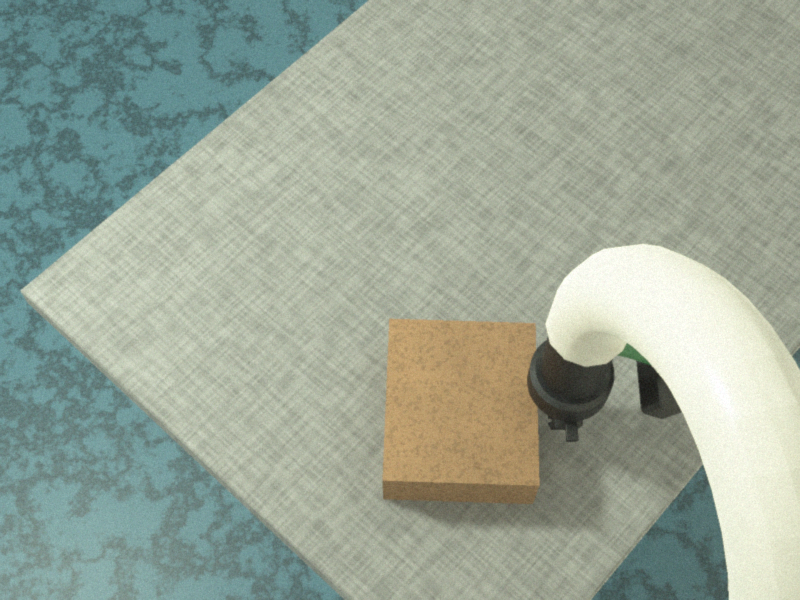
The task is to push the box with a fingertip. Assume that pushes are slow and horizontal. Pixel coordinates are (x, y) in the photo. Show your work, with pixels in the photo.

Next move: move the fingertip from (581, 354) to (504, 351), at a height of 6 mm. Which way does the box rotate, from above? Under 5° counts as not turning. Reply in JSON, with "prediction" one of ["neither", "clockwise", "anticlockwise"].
Center of mass: (460, 410)
Looking along the push, its line passes 68 mm right of the center of mass.
Pushing on the right turns it counterclockwise.
Answer: {"prediction": "anticlockwise"}
